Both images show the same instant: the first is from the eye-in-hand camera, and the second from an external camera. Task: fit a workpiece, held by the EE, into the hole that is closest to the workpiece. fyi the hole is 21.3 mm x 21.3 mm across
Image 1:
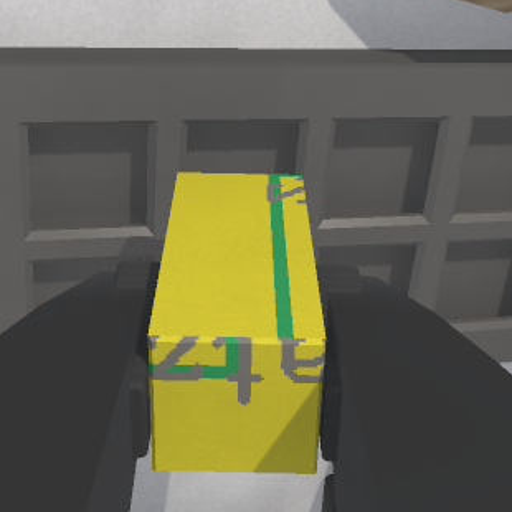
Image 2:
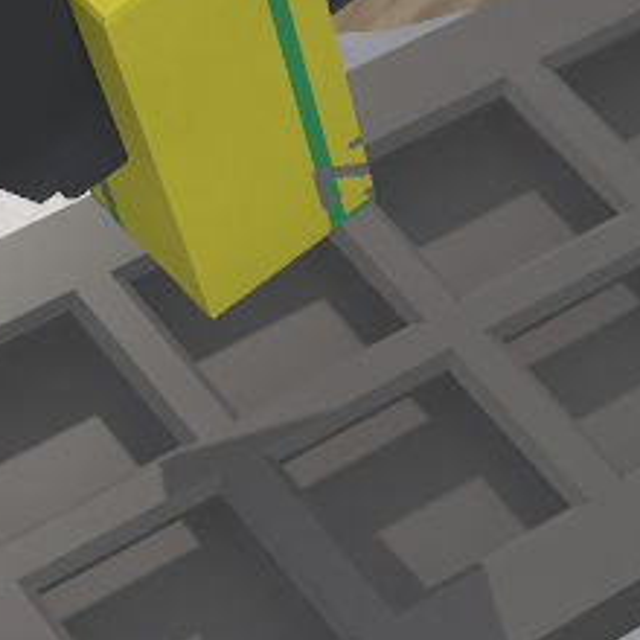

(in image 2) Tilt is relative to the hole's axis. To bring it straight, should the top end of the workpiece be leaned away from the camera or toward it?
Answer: Lean it 5 degrees away from the camera.

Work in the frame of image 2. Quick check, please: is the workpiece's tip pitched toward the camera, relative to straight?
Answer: No

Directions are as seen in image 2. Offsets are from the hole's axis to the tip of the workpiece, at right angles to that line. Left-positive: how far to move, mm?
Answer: -3 mm

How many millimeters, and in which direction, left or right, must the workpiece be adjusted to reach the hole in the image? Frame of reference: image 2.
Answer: 3 mm, right

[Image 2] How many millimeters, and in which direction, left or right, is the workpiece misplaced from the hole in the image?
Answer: 3 mm, left

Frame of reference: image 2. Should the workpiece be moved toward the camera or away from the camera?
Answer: away from the camera

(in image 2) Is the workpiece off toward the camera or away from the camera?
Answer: toward the camera

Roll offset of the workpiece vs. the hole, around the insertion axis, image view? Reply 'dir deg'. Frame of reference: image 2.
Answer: ccw 3

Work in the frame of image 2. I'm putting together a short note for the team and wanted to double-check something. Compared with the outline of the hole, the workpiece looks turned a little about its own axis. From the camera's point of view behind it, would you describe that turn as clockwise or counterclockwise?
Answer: Counterclockwise

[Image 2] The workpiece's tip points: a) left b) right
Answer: b
